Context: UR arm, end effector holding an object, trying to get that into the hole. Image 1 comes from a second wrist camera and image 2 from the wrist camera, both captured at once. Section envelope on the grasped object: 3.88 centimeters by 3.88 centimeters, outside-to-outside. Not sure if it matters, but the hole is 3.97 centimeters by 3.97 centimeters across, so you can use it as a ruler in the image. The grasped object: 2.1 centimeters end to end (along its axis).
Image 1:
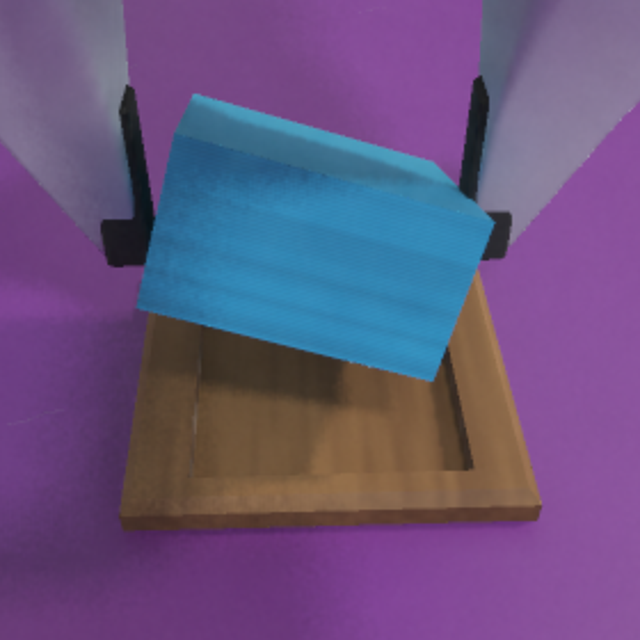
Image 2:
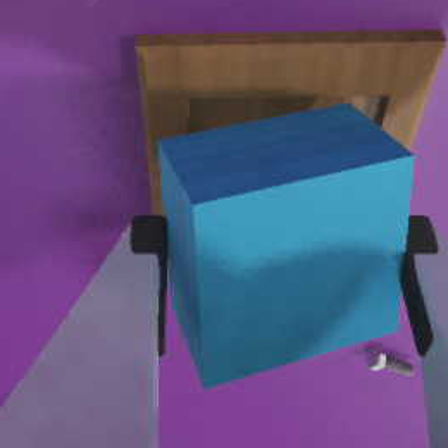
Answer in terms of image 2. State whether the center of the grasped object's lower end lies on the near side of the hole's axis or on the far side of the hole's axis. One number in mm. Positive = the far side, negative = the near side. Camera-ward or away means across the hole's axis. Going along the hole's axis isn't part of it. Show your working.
Image 2: leading end at (258, 206), hole at (281, 160)
Image 1: leading end at (282, 296), hole at (324, 374)
Let g be the gap along the axis, d the offset away from image 2's camera, and s the offset to the right in image 2
s ≈ -5.7 mm
In image 2 it looks 8.6 mm out along the axis: 0.79 g + 0.61 d + 0.02 s = 8.6
In image 1 it looks 11.3 mm out along the axis: 0.72 g - 0.69 d + 0.12 s = 11.3
Solving: g = 13.5 mm, d = -3.2 mm
Answer: -3.2

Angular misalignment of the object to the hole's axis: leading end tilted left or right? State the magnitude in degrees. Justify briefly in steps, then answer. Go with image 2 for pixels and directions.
Leading end at (258, 206)
20 mm back along its center line: (303, 270)
If it were straight, that would be at (266, 301)
The difference has a component of 39.1 px right
At about 5.73 px/mm, that's 39.1 / 5.73 = 6.8 mm
Its rear end leans asin(6.8 / 20) = 20° that way, so its leading end points left
Answer: left, 20 degrees

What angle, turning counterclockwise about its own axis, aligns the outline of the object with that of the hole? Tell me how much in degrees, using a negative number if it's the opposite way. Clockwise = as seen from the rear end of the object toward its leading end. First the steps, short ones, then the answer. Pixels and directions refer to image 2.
Across its leading end, its midline runs from (164, 228) to (345, 186)
Matched to the hole, that would run from (165, 229) to (345, 184)
So it's rolled about 1° clockwise
Answer: 1

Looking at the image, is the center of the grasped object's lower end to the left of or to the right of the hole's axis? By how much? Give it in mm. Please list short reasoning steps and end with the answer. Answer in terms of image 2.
Leading end at (258, 206), hole at (281, 160)
Gap along the axis ≈ 13.6 mm
Pushed straight in, it lands at (253, 153)
Its miss has a component of 26.5 px left
Scale that way ≈ 4.65 px/mm
Offset = 26.5 / 4.65 = 5.7 mm
Answer: left, 5.7 mm

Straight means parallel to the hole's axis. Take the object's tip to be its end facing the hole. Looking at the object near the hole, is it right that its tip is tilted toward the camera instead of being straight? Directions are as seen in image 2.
No

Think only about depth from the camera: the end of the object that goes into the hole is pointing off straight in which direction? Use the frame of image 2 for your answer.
Away from the camera

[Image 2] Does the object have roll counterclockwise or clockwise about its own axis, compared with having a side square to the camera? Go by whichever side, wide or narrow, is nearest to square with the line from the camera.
clockwise
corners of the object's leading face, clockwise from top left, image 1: (163, 228), (389, 287), (432, 382), (135, 308)
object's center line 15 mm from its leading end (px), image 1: (312, 196)
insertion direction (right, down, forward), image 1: [0.04, 0.69, 0.73]
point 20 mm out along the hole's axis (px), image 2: (291, 241)
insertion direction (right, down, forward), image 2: [0.00, -0.69, 0.72]
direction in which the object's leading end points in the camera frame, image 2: [-0.29, -0.37, 0.88]
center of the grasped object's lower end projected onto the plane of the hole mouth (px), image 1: (285, 363)

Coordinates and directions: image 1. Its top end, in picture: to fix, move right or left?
left

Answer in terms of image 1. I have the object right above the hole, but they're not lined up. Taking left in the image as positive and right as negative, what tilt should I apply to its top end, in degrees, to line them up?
17°
